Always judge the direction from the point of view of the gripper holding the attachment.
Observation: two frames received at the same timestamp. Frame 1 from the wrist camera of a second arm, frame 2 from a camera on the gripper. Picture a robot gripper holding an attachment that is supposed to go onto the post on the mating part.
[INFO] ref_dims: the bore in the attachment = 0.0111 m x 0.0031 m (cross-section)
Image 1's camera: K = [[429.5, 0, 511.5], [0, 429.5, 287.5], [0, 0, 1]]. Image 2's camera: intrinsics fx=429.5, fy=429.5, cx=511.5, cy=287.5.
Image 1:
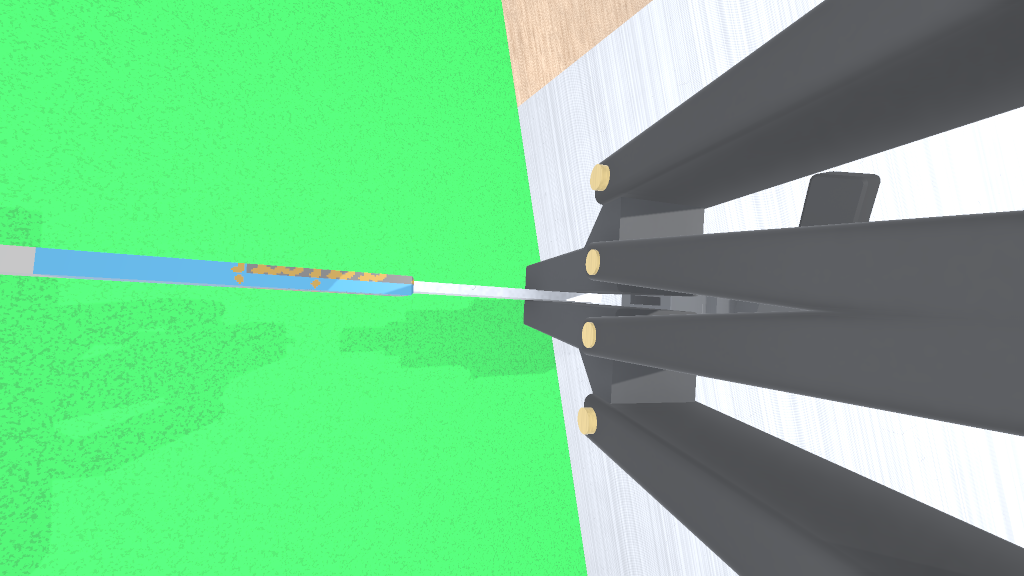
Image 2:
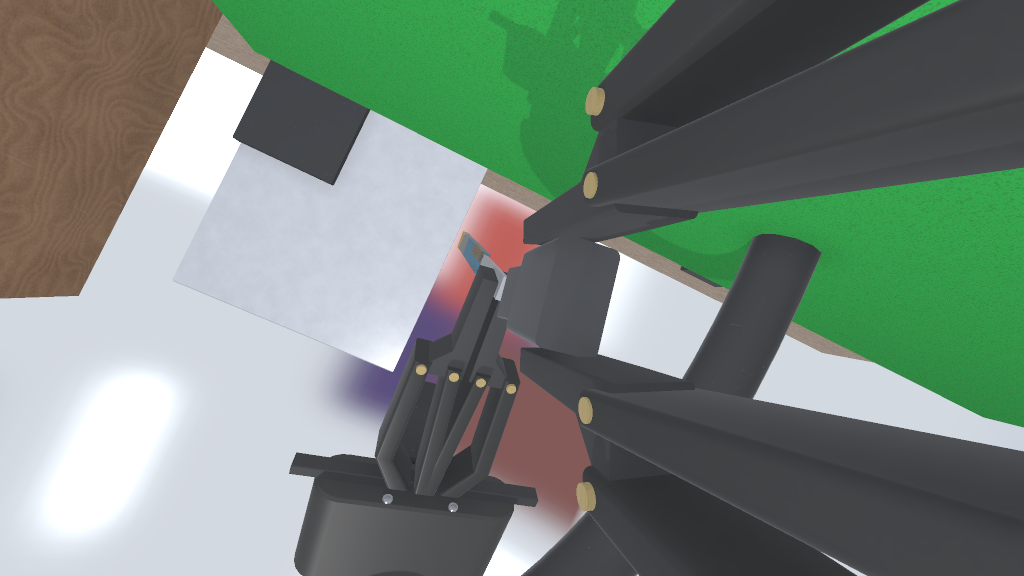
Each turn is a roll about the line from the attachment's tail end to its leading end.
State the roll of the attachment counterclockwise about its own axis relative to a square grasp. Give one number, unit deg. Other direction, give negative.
-13
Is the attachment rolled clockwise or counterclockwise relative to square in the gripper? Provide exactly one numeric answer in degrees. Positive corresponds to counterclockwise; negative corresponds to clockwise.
-13
